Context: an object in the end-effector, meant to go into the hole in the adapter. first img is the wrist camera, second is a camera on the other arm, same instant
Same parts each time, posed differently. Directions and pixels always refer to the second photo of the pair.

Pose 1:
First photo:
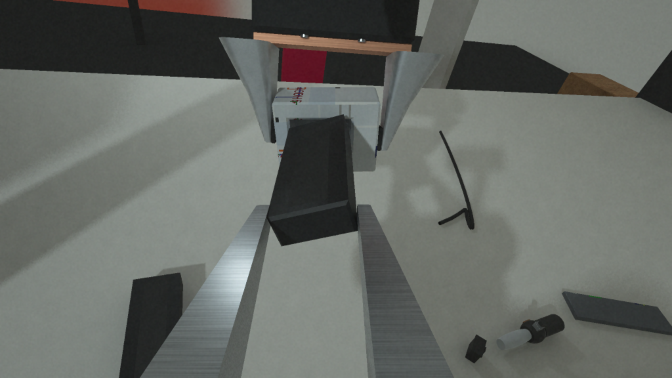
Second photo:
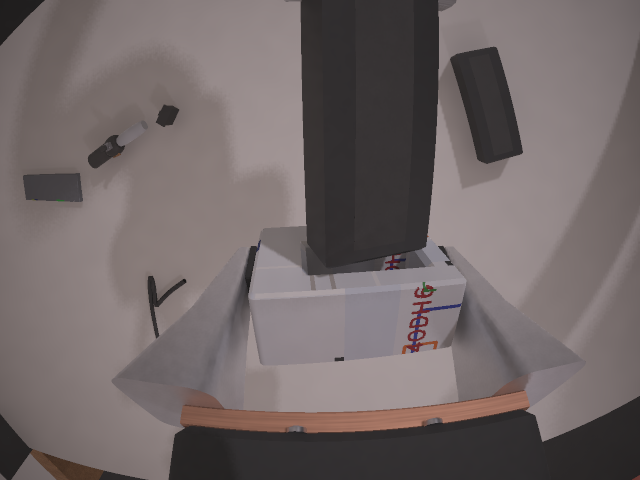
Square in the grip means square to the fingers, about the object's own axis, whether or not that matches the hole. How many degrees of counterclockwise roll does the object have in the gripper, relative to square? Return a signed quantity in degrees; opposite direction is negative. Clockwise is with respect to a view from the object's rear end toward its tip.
15.2
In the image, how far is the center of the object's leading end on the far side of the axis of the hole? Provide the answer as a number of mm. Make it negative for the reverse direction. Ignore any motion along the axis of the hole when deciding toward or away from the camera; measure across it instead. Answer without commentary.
-3.7
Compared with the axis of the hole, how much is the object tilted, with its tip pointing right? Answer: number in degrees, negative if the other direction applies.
0.0
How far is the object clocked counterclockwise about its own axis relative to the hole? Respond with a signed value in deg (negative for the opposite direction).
15.2
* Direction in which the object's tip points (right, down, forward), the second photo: [0.01, 0.91, 0.42]
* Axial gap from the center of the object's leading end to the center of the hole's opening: 3.4 mm

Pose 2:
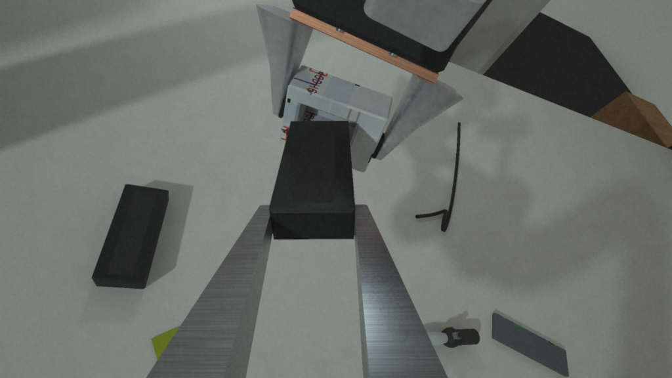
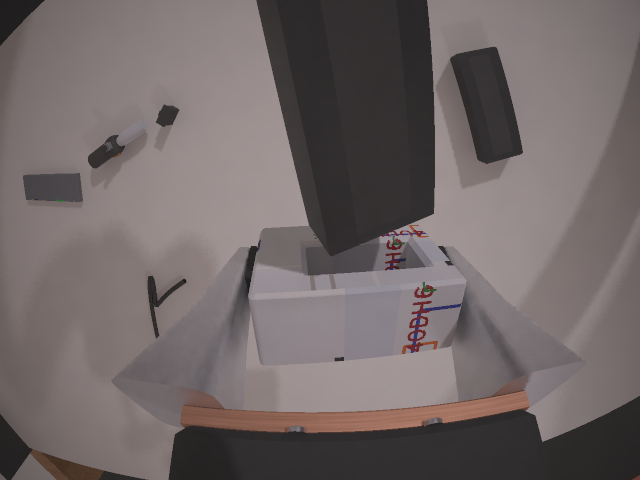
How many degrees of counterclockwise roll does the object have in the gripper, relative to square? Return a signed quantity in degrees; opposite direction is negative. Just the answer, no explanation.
0.0
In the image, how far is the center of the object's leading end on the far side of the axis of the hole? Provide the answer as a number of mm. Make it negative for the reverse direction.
-5.3
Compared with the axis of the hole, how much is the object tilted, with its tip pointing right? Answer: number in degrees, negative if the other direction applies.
6.7
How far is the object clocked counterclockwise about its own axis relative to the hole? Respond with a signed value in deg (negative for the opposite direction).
15.6
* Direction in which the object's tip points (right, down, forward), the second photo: [0.16, 0.76, 0.63]
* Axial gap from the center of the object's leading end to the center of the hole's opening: 13.2 mm

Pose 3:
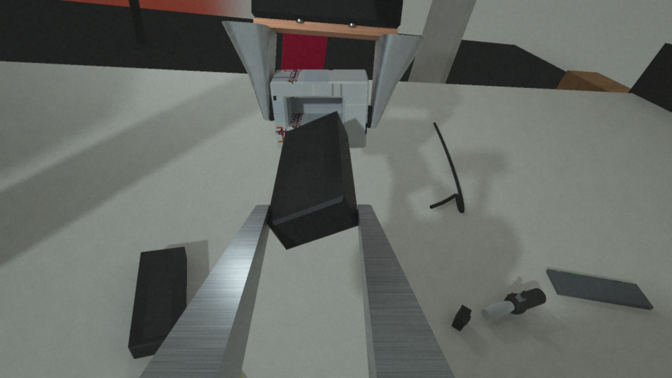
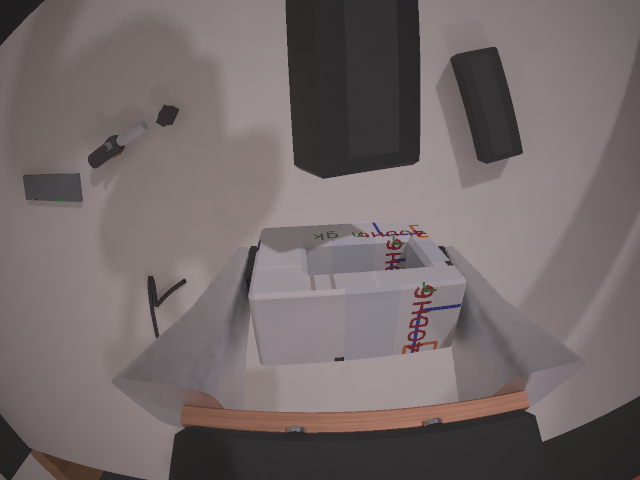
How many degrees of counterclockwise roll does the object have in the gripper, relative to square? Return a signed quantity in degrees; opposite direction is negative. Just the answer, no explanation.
23.1
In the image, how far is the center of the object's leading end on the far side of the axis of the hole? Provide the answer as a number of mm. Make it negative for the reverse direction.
-0.5
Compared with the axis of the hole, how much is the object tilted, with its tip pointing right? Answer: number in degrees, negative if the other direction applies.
1.5
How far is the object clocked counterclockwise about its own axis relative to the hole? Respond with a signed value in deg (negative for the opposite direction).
23.1
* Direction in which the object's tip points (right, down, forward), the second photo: [0.04, 0.91, 0.42]
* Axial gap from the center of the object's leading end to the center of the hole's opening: 29.6 mm
